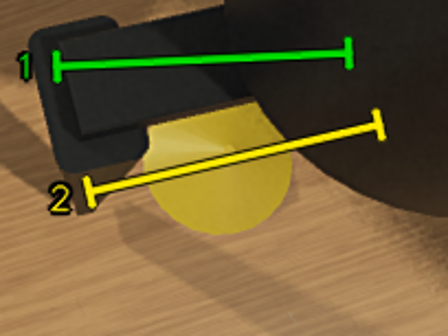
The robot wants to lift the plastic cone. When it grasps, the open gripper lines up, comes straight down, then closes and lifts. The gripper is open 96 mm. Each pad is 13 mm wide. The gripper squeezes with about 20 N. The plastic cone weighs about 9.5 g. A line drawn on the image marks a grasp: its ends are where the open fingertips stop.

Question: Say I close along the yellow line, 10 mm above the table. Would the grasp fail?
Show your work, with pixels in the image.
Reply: Open fingertips: [89, 191] and [379, 124]
Way in: clear.
The fingers overlap it by 6 mm from their tips.
They meet a corner or a slope.
That's too steep for friction to hold.
Answer: Yes
